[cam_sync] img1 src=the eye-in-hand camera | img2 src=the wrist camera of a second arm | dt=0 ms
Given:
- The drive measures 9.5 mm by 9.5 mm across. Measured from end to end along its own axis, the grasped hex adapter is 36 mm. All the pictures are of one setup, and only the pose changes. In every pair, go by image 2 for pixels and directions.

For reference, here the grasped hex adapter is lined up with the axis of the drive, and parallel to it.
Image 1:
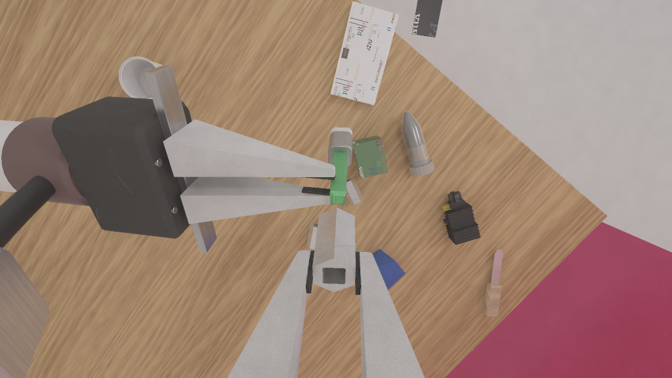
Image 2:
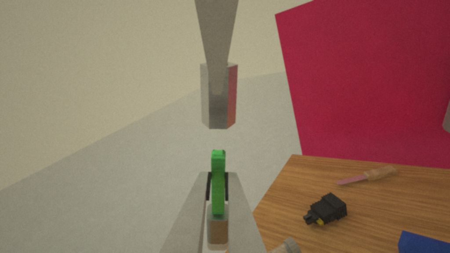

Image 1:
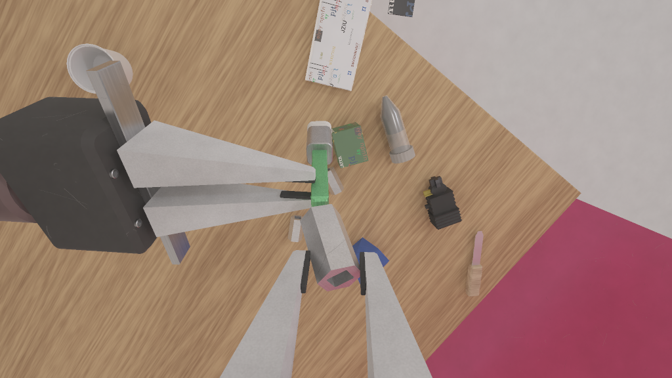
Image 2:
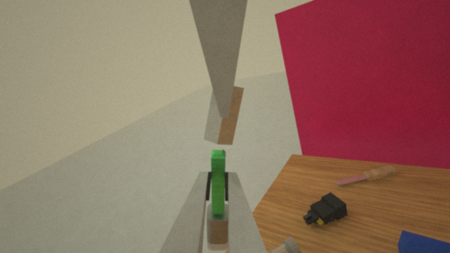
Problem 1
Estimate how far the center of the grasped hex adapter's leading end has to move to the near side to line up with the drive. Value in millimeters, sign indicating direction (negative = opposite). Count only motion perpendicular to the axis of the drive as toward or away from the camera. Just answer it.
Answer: 0.0
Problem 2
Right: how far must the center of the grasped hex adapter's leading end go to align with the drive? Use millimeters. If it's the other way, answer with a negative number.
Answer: -0.1
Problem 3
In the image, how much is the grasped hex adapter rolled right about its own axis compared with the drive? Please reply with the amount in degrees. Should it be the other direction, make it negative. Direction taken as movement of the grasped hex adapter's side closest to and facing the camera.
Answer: 26
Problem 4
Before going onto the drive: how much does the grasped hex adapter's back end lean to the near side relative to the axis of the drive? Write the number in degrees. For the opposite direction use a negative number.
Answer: -14
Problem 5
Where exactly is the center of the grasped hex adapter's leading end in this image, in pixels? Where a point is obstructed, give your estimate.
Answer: [218, 140]
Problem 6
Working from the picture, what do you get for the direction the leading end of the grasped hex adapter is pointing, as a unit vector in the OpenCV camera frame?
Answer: [-0.19, 0.96, 0.19]
